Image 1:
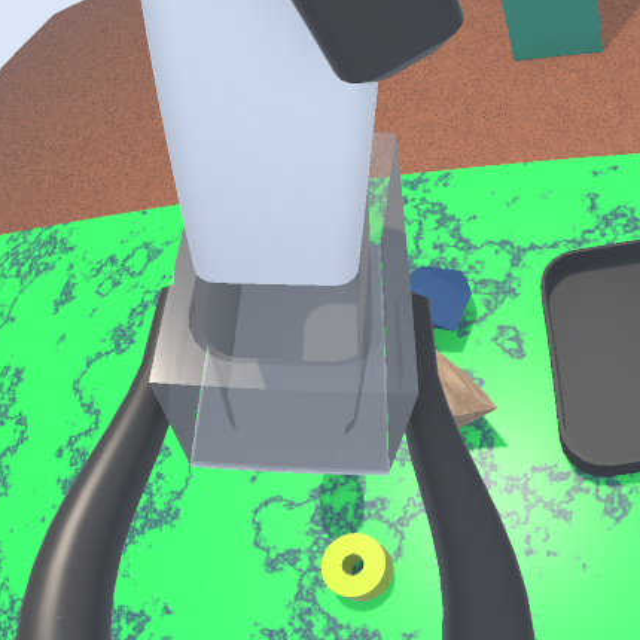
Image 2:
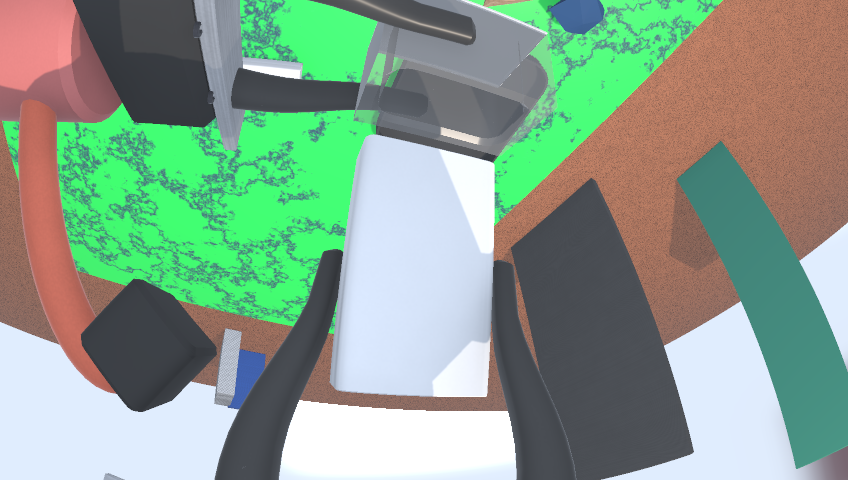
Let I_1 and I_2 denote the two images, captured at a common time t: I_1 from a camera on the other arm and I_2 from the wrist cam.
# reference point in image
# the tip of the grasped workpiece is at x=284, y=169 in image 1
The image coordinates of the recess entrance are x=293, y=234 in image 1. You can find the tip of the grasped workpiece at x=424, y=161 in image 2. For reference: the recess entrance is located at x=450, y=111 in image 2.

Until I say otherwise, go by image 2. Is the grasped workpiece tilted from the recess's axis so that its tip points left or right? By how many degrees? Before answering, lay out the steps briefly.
Tip at x=424, y=161
50 mm back along its center line: x=411, y=333
If it were straight, that would be at x=411, y=333
The difference has a component of 0.0 px left
At about 3.8 px/mm, that's 0.0 / 3.8 = 0.0 mm
Its tail end leans asin(0.0 / 50) = 0° that way
=> 0°
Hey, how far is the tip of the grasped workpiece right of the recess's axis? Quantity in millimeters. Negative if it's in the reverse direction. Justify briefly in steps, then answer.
Tip at x=424, y=161, recess at x=450, y=111
Gap along the axis ≈ 21.2 mm
Pushed straight in, it lands at x=429, y=104
Its miss has a component of 21.5 px left
Scale that way ≈ 3.07 px/mm
Offset = 21.5 / 3.07 = 7.0 mm
=> -7.0
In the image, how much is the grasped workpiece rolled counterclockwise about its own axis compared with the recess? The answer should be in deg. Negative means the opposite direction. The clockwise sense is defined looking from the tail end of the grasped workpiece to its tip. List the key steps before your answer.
Across its tip, its midline runs from x=360, y=148 to x=483, y=175
Matched to the recess, that would run from x=360, y=147 to x=483, y=175
So it's rolled about 1° counterclockwise
=> 1
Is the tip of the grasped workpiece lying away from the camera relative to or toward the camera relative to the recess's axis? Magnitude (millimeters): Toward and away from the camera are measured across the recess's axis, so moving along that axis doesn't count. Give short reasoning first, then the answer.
Image 2: tip at x=424, y=161, recess at x=450, y=111
Image 1: tip at x=284, y=169, recess at x=293, y=234
Let g be the gap along the axis, d the offset away from image 2's camera, and s the offset to the right in image 2
s ≈ -7.0 mm
In image 2 it looks 15.4 mm out along the axis: 0.82 g + 0.58 d + 0.02 s = 15.4
In image 1 it looks -1.1 mm across the axis (right is positive): 0.97 d - 0.26 s = -1.1
Solving: g = 21.1 mm, d = -3.0 mm
=> Toward, 3.0 mm
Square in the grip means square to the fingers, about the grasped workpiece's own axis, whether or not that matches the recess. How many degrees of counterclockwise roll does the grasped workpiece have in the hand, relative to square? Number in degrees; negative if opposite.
-20
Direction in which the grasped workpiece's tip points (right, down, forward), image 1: [-0.02, 0.62, 0.78]
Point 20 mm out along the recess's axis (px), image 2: x=448, y=164
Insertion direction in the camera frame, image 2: [0.07, -0.95, 0.29]
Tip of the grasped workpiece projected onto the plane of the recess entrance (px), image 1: x=287, y=269
